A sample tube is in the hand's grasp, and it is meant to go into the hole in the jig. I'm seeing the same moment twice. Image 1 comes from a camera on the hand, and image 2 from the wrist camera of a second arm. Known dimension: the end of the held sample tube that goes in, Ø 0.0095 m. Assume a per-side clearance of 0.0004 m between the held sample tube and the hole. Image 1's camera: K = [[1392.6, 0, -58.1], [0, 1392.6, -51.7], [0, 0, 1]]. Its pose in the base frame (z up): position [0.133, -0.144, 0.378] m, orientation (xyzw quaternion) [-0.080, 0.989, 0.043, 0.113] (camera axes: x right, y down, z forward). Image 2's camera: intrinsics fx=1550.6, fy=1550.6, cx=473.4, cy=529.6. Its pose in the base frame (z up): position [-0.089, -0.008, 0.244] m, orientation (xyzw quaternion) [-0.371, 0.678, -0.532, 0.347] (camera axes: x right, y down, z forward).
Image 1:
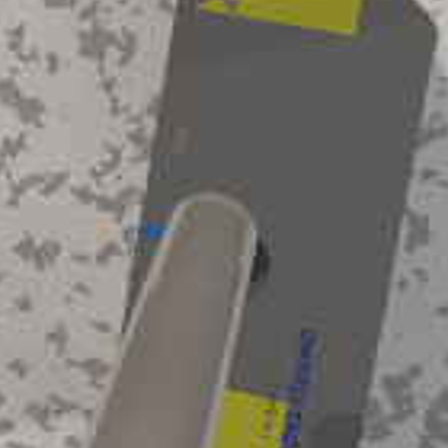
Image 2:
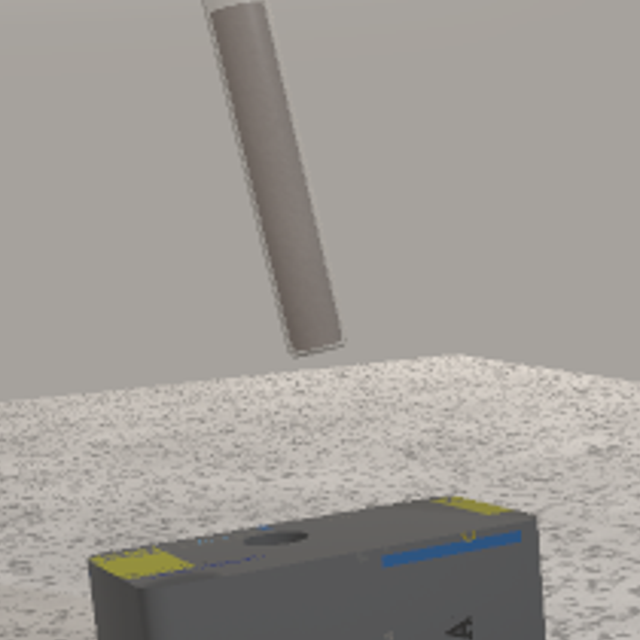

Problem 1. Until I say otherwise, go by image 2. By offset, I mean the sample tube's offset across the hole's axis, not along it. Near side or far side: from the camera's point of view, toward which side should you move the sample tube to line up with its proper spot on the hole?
Near side
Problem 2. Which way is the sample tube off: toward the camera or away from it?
Away from the camera, 6.9 mm.
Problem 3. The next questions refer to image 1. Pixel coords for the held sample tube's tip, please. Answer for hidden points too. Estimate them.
[213, 230]
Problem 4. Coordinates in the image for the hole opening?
[229, 264]
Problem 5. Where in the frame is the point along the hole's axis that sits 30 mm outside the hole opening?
[221, 345]
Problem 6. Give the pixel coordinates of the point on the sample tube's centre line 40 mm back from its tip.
[156, 416]
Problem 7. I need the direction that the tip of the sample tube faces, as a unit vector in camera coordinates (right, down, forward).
[0.30, -0.19, 0.94]
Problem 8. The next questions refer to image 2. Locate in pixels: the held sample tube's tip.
[319, 351]
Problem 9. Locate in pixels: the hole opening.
[275, 538]
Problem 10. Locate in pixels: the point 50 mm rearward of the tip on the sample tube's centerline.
[239, 19]
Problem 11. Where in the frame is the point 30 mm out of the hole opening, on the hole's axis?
[255, 341]
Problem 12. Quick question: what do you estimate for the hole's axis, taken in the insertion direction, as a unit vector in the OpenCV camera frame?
[0.08, 0.98, 0.19]
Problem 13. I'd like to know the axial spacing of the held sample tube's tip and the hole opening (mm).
27.3 mm
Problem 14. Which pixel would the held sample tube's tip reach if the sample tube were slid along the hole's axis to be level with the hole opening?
[335, 524]
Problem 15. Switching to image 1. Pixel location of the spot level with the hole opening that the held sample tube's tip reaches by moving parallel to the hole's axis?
[222, 173]
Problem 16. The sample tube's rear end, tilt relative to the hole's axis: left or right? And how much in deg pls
left, 4°
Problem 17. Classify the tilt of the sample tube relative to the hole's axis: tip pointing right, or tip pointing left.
right
